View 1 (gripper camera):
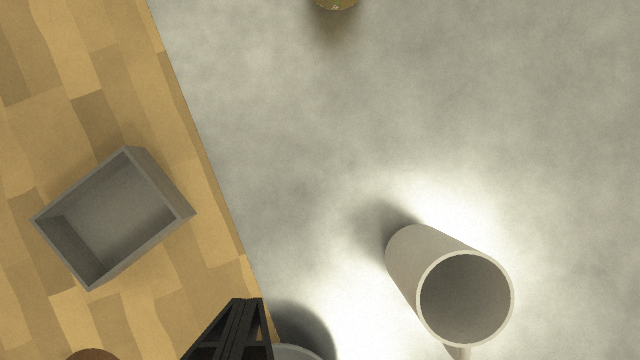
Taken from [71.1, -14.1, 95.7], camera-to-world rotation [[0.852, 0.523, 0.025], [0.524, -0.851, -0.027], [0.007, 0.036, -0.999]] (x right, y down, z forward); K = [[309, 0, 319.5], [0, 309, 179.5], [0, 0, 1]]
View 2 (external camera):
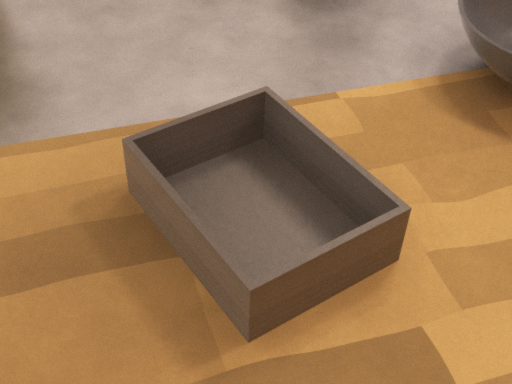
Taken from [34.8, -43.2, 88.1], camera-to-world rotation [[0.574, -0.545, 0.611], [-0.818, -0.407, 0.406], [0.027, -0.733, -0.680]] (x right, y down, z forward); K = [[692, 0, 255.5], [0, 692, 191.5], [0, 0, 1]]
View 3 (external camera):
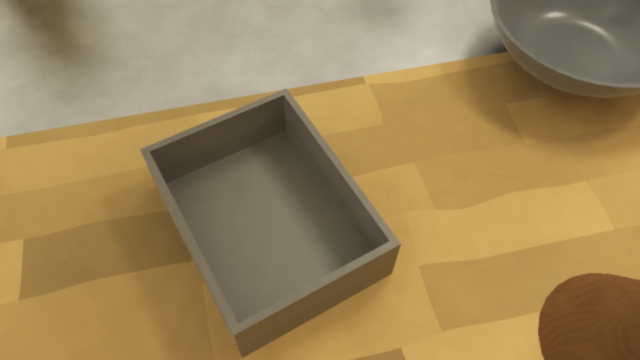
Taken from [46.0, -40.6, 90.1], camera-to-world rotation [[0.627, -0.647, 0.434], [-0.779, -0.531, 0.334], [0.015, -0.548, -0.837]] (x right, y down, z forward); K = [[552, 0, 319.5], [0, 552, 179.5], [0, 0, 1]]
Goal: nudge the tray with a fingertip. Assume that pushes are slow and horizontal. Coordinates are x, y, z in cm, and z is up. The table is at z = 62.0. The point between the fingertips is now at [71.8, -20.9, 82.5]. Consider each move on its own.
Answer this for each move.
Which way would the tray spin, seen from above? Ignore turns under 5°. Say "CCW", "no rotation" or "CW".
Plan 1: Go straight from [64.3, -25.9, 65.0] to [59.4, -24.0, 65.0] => CCW
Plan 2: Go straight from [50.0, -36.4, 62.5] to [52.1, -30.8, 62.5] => CW
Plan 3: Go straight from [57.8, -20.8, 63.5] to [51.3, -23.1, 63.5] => CCW
